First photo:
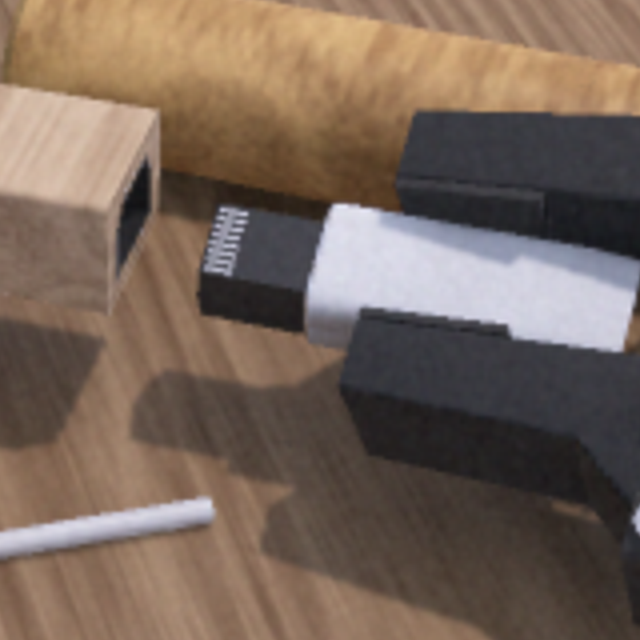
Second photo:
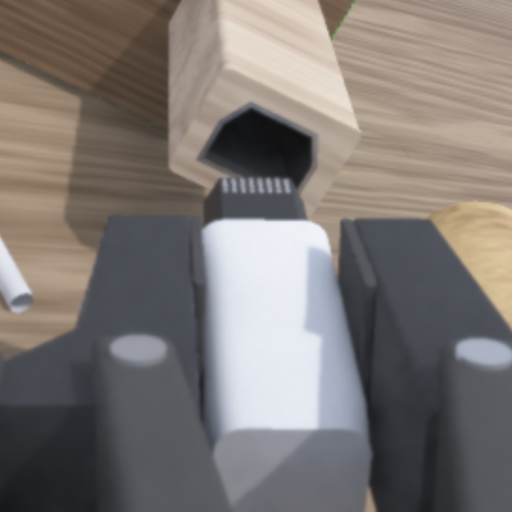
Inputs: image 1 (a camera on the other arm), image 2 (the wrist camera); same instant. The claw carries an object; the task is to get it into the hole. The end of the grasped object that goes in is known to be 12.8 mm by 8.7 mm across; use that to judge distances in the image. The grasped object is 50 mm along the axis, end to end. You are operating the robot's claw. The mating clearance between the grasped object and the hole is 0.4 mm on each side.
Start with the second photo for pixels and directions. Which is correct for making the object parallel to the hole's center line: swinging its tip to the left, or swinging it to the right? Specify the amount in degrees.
0°
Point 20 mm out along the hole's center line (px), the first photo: [292, 242]
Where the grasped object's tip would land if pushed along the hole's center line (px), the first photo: [132, 238]
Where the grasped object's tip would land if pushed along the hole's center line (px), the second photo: [248, 171]
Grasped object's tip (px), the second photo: [253, 207]
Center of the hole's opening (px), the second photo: [264, 150]

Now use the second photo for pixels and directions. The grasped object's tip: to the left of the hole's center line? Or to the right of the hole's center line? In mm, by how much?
2.5 mm left
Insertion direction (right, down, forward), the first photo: [-0.93, -0.24, 0.28]
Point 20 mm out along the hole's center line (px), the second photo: [275, 224]

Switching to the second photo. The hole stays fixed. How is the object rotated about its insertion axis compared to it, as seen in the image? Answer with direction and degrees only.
counterclockwise 27 degrees

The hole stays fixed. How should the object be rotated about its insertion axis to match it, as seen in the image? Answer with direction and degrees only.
clockwise 27 degrees
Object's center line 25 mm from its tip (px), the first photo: [412, 291]
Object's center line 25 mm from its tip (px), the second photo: [268, 321]
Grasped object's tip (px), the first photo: [210, 253]

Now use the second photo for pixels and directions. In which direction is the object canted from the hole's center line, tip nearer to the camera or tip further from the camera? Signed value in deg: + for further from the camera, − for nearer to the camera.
-1

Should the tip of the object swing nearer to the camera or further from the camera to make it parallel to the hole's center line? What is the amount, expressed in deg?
1° further
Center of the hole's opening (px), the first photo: [133, 213]

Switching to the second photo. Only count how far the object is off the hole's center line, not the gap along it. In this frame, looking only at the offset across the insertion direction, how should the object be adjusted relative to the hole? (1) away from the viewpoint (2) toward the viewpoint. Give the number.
2

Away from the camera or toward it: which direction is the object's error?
Away from the camera.

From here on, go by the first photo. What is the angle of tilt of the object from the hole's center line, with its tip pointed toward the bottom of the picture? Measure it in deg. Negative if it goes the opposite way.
0

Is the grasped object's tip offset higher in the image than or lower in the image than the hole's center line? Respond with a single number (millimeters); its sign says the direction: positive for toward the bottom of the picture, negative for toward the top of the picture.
+3.1

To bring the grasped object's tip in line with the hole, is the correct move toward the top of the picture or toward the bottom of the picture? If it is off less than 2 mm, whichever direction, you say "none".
Up
